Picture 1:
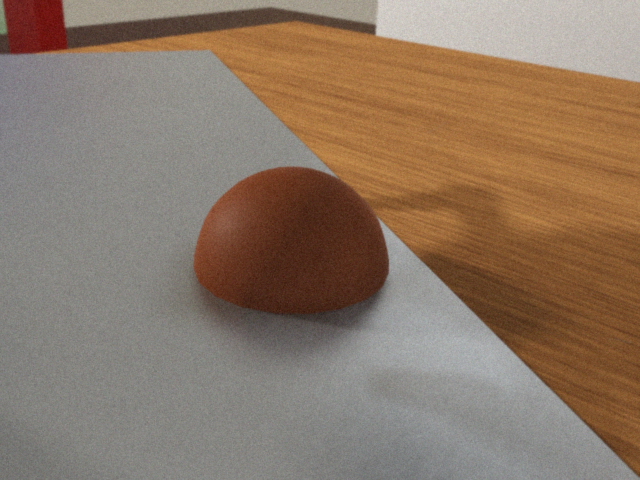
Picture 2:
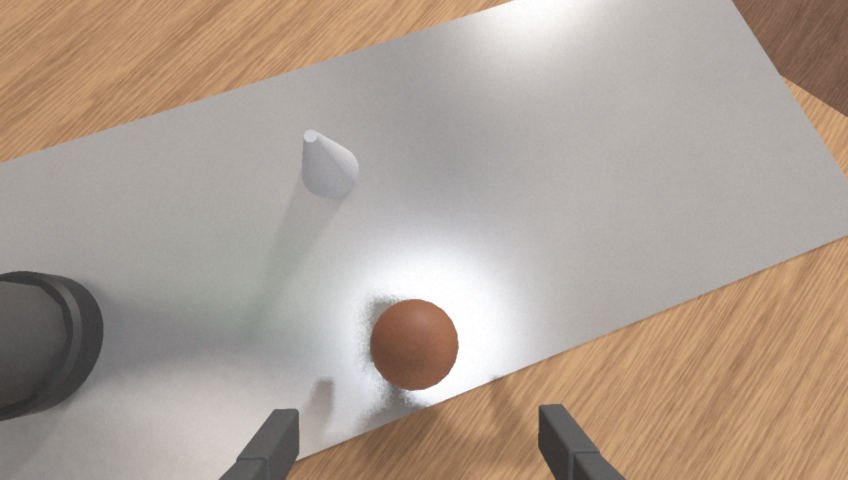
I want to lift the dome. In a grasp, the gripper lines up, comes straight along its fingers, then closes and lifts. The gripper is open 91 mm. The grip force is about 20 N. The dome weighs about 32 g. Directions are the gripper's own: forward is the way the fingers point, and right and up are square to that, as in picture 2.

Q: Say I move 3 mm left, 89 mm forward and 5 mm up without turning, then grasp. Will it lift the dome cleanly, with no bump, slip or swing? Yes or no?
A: No

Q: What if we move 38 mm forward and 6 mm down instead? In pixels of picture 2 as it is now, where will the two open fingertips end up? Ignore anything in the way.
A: [323, 401] and [513, 398]

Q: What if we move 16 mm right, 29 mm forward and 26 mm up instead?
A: [352, 341] and [552, 338]

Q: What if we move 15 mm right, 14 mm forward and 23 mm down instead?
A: [346, 468] and [562, 463]

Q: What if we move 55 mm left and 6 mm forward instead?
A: [164, 425] and [396, 421]

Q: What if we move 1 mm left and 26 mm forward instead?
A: [314, 401] and [517, 397]

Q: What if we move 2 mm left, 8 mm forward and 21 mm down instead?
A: [302, 471] and [527, 466]

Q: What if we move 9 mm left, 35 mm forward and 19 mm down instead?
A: [302, 431] and [495, 427]

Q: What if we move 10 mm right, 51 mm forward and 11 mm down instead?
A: [349, 400] and [526, 397]
